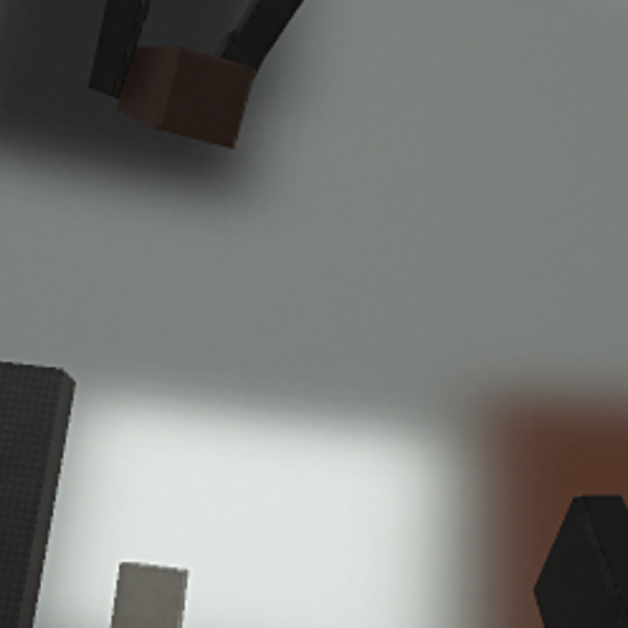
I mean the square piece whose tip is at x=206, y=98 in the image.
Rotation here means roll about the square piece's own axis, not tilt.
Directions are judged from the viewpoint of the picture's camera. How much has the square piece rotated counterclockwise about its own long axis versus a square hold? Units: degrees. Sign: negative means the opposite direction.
5

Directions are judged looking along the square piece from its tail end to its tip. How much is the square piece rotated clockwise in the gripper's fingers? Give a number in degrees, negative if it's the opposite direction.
5

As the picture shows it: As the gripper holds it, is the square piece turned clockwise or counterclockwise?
Counterclockwise

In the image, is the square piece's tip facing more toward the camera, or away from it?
Toward

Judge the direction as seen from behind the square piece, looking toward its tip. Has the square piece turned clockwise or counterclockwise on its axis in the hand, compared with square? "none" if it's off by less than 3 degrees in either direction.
Clockwise
